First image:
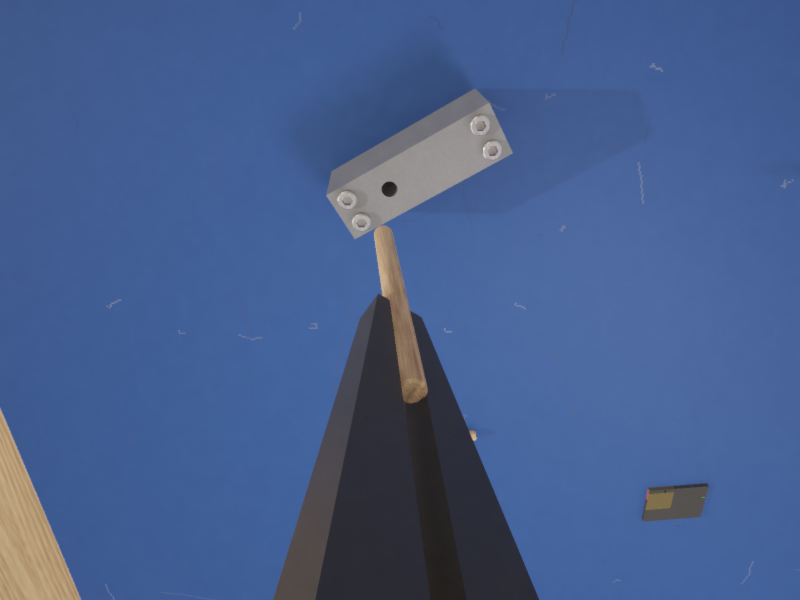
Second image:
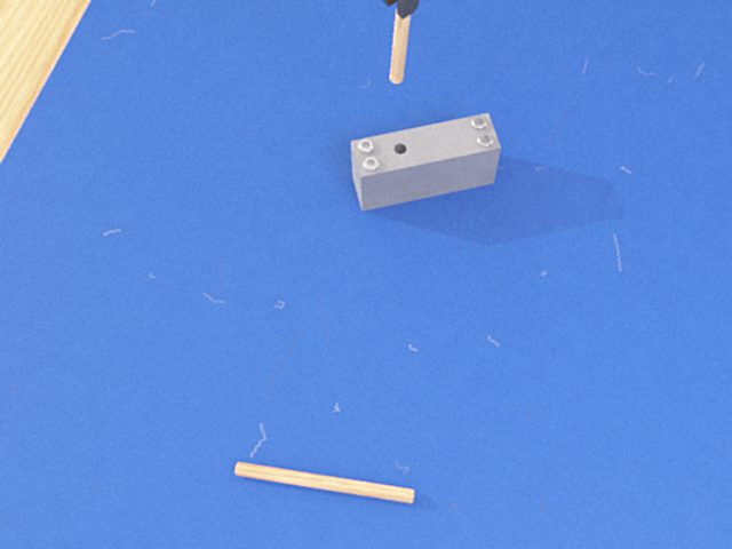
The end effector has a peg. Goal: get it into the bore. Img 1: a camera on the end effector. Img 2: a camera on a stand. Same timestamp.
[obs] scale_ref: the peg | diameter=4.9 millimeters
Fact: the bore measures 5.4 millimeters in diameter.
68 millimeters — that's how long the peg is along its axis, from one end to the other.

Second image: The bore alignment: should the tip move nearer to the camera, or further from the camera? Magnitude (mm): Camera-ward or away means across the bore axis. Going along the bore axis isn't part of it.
Nearer, 2.6 mm

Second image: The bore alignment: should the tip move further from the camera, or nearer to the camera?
Nearer

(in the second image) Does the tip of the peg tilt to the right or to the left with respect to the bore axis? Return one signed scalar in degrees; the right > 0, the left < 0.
-3

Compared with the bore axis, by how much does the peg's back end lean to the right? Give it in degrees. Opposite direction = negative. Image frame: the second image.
3
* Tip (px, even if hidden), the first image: (383, 233)
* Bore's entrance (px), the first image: (389, 189)
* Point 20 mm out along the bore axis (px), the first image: (391, 210)
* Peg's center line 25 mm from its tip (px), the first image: (390, 274)
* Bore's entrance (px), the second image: (400, 148)
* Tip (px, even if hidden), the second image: (396, 79)
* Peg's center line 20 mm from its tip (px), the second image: (400, 43)
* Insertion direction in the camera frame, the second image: [0.02, 0.44, 0.90]
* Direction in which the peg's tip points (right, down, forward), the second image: [-0.04, 0.45, 0.89]
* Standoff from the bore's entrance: 42.7 mm
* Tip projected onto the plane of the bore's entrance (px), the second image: (395, 143)
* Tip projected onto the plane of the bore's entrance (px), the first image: (381, 183)
